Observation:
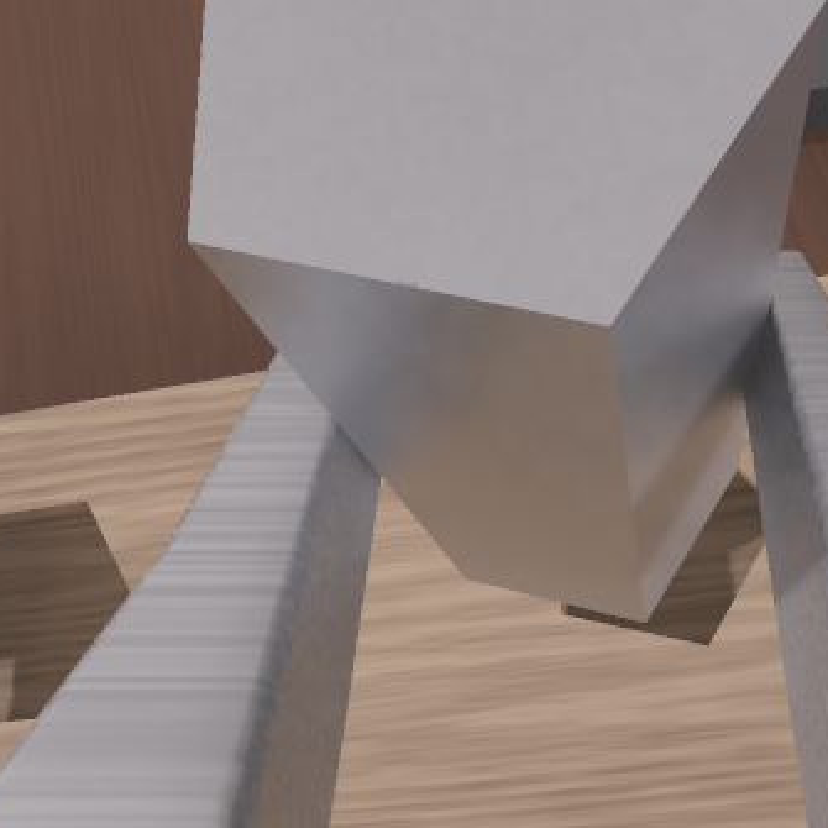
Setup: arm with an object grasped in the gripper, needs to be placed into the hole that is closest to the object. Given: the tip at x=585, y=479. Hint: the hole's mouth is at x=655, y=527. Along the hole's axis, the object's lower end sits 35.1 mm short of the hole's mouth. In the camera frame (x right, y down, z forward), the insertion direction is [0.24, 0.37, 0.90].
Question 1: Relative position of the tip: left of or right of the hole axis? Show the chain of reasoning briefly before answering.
Tip at x=585, y=479, hole at x=655, y=527
Gap along the axis ≈ 35.1 mm
Pushed straight in, it lands at x=644, y=550
Its miss has a component of 11.7 px left
Scale that way ≈ 7.37 px/mm
Offset = 11.7 / 7.37 = 1.6 mm
Final answer: left
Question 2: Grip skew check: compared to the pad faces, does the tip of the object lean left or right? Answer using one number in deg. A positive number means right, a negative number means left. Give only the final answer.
5
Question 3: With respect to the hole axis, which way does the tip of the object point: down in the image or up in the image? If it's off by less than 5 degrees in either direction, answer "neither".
neither
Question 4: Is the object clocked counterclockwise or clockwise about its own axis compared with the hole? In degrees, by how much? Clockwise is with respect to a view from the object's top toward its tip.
1 degree clockwise
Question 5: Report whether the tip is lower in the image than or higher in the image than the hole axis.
lower
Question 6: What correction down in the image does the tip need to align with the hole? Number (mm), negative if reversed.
-2.9
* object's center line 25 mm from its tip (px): x=566, y=400
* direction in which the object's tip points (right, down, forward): [0.08, 0.38, 0.92]
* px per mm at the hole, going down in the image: 7.3
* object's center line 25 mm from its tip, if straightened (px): x=521, y=403
